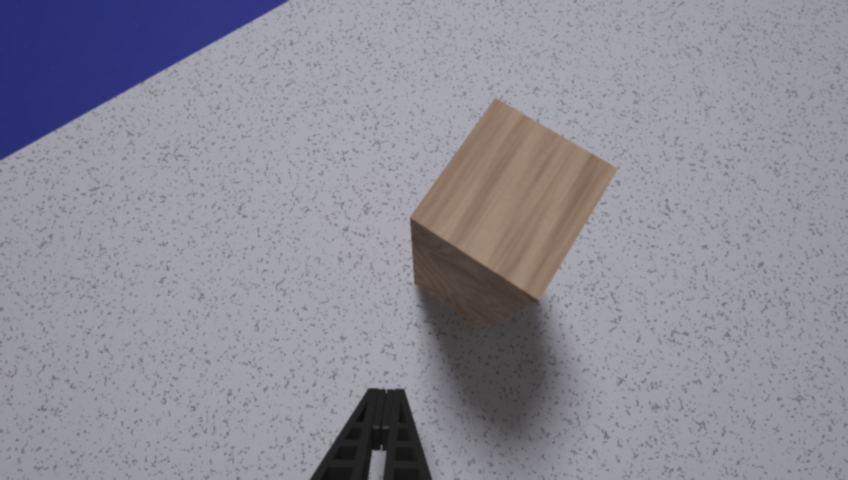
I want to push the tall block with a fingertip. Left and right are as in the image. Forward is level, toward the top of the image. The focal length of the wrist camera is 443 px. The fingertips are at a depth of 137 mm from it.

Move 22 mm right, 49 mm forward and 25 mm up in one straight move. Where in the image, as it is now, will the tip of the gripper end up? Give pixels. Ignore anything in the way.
[460, 223]

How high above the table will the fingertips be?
50 mm

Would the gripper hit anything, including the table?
Yes

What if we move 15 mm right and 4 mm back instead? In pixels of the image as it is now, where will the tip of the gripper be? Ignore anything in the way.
[434, 413]

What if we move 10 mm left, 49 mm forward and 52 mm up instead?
[332, 187]

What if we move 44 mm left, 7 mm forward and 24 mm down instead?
[271, 374]

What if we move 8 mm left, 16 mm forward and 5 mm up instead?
[360, 346]
